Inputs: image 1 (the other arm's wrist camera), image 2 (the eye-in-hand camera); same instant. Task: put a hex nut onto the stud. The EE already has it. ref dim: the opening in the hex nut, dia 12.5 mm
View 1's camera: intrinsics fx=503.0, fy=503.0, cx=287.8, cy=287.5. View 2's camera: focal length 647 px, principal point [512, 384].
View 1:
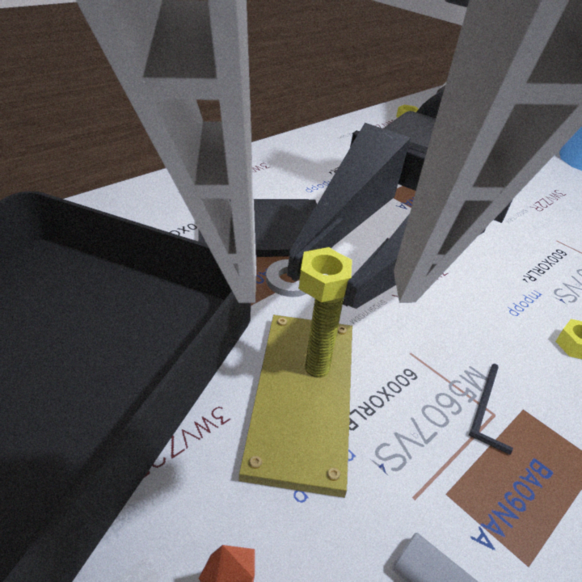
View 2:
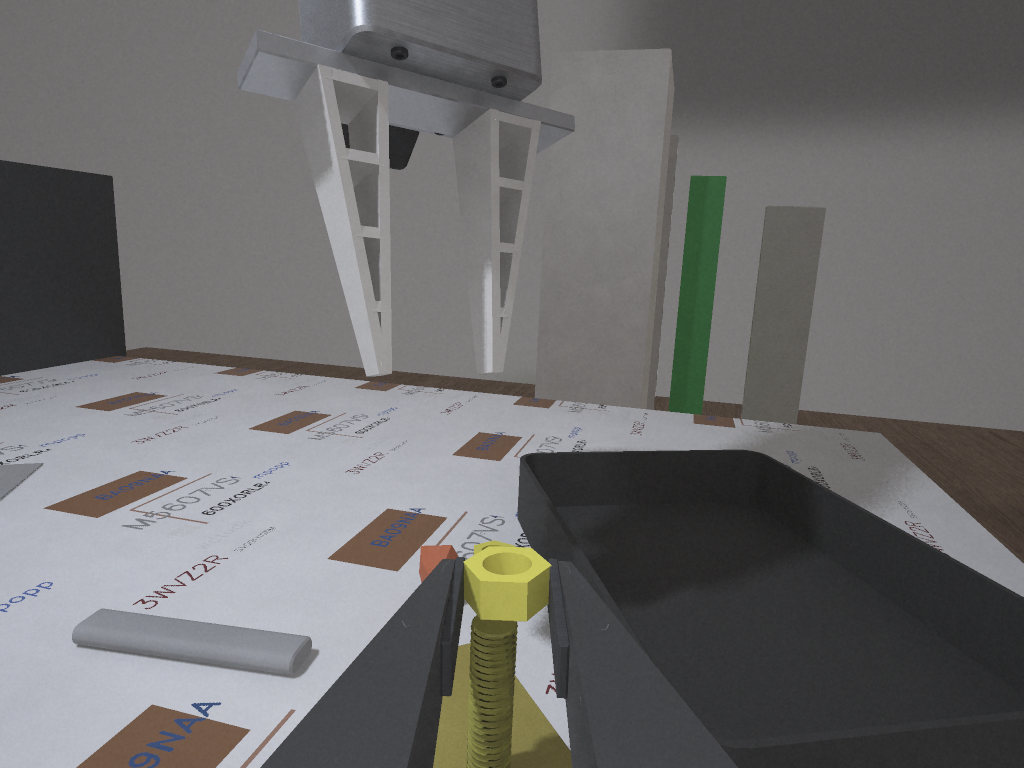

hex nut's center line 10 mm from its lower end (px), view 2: [507, 564]
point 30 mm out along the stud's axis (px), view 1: [340, 233]
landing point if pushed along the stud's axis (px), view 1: [321, 293]
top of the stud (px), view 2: [494, 622]
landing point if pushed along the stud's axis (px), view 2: [506, 618]
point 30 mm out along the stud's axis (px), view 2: [499, 510]
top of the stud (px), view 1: [329, 294]
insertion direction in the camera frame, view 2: [-0.04, 0.98, 0.20]
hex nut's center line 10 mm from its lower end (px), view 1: [327, 265]
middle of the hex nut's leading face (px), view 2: [507, 600]
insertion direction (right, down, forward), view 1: [-0.08, 0.76, 0.64]
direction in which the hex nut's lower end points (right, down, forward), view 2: [0.00, 0.98, 0.18]
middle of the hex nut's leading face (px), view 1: [323, 284]
